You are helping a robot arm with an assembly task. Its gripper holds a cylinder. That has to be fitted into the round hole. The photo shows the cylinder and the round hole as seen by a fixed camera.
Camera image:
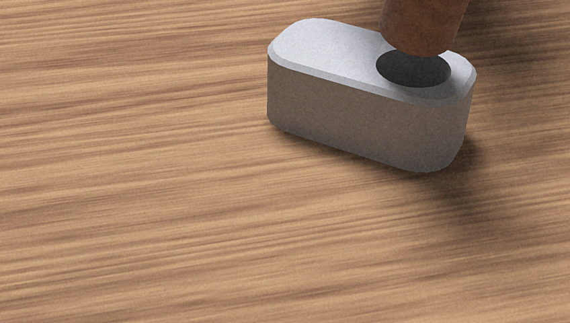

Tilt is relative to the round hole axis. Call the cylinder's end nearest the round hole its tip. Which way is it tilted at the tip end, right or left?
left

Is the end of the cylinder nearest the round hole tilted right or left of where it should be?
left

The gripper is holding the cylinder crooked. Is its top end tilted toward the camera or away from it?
toward

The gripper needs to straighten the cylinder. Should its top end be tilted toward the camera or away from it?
away

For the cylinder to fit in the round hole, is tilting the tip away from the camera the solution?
No

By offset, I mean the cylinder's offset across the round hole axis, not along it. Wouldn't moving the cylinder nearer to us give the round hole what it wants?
No

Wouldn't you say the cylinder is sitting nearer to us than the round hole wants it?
Yes

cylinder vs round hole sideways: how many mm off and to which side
1 mm, left

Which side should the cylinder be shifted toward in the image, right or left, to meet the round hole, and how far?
Right, 1 mm
